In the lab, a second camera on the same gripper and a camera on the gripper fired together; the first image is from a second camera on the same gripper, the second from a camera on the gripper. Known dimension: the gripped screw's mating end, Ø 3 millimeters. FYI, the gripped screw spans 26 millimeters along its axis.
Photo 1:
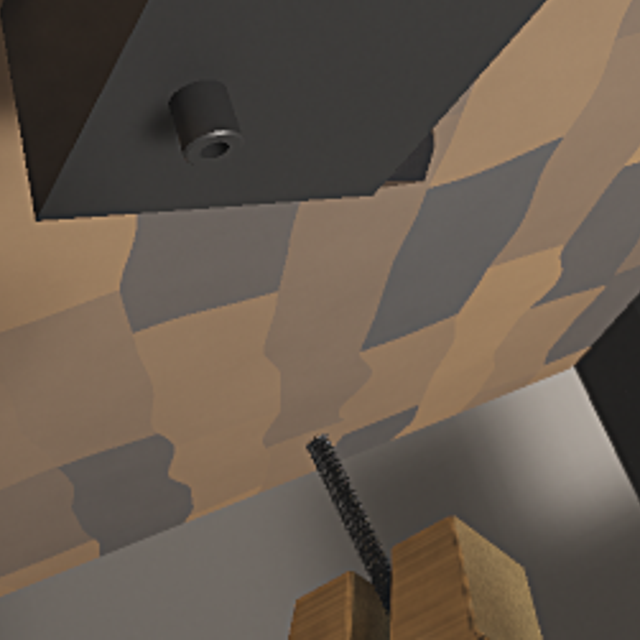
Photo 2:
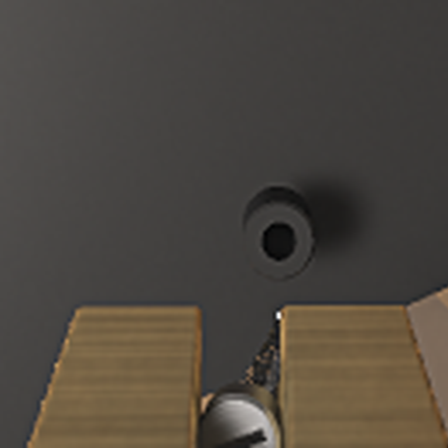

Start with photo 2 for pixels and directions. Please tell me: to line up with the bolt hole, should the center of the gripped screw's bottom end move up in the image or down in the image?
Down

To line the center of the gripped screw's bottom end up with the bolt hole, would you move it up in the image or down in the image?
Down

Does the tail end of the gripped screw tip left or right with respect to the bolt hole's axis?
Left

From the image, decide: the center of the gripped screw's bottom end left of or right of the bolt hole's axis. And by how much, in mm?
Right, 0.2 mm

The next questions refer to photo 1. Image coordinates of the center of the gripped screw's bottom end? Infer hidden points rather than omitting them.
[316, 439]

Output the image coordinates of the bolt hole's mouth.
[214, 150]

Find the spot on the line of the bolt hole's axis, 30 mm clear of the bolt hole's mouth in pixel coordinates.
[276, 351]

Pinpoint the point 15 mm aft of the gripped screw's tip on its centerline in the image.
[376, 563]

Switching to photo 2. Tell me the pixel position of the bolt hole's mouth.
[279, 241]

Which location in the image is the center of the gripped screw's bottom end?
[294, 323]

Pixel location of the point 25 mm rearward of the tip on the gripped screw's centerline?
[240, 437]

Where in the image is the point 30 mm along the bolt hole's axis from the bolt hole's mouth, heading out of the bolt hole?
[287, 317]

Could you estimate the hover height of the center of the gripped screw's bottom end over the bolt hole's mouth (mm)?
41.0 mm

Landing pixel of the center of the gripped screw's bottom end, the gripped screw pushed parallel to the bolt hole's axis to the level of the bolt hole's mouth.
[280, 217]

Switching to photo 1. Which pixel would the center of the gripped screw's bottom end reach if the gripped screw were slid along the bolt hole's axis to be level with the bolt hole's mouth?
[226, 154]

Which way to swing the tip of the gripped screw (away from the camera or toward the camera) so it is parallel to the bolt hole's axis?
Toward

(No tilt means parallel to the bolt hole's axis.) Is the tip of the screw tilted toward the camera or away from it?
away
